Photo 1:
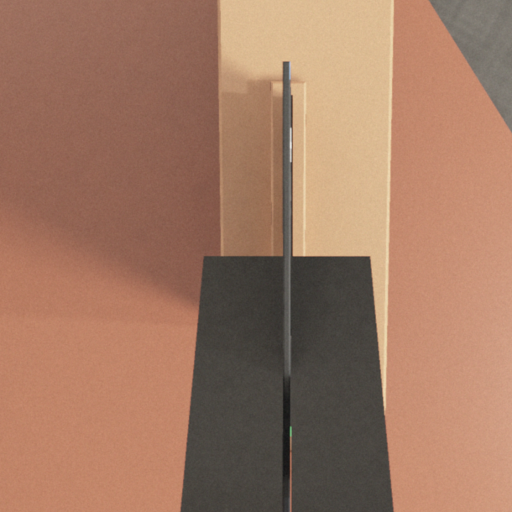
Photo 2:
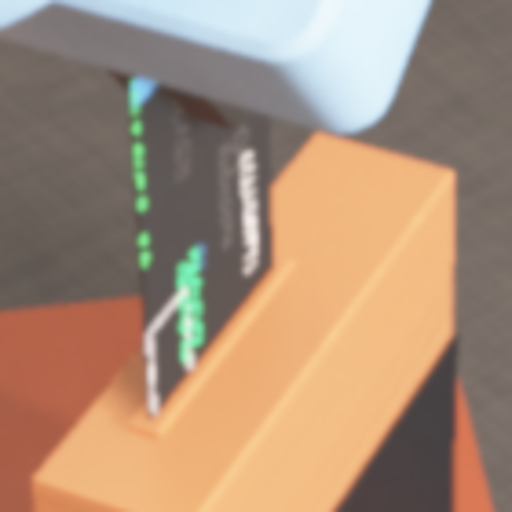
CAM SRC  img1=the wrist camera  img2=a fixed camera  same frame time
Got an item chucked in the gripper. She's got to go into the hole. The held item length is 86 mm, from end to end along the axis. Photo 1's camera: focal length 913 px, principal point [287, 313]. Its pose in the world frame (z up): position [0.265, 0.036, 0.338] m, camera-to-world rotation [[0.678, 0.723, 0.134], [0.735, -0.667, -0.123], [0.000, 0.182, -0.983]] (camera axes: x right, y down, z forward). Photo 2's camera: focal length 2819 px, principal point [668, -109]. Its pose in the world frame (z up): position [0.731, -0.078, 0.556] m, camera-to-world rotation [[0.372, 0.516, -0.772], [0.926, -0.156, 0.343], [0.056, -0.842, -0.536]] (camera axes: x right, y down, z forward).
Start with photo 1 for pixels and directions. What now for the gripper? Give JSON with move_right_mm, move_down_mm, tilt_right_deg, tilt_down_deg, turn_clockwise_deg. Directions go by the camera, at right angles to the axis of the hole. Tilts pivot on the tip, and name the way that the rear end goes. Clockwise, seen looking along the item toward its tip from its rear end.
{"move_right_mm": -0.1, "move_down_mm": -0.2, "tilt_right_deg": 0, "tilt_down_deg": 0, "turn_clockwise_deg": 0}
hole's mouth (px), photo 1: [288, 228]
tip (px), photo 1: [289, 229]
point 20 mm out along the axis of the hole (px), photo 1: [288, 238]
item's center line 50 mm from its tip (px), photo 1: [287, 260]
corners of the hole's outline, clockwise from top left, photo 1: [283, 97], [293, 97], [292, 354], [283, 354]
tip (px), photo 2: [214, 337]
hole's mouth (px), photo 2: [213, 337]
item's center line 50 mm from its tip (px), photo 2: [205, 152]
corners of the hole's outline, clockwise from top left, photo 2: [268, 262], [276, 264], [154, 418], [146, 416]
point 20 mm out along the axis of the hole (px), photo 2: [211, 265]
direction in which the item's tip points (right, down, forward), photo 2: [-0.05, 0.84, 0.54]
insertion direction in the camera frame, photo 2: [-0.06, 0.84, 0.54]
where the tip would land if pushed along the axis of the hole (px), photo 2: [214, 338]
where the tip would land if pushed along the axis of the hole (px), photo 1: [289, 229]
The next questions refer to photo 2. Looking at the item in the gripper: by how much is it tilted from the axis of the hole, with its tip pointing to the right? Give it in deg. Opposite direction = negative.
0
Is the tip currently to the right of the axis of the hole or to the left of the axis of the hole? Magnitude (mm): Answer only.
0.0 mm
